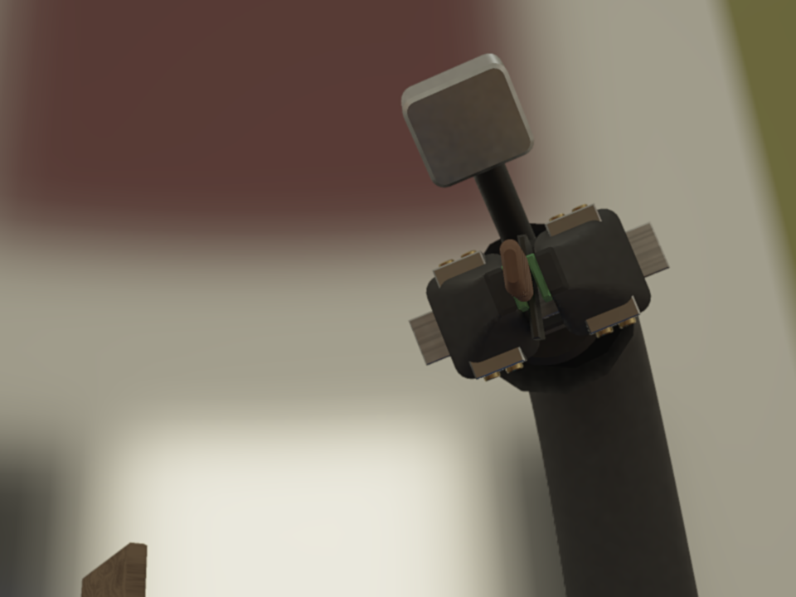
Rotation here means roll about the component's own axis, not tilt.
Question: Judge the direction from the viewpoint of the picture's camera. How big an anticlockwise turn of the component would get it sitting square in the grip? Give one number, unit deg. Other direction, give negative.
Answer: +14

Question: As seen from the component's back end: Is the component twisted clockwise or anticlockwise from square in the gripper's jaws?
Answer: anticlockwise

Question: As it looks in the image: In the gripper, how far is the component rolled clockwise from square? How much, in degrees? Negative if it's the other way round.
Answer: +14

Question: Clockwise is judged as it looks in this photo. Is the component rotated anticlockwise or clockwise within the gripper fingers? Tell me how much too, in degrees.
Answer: clockwise, 14 degrees
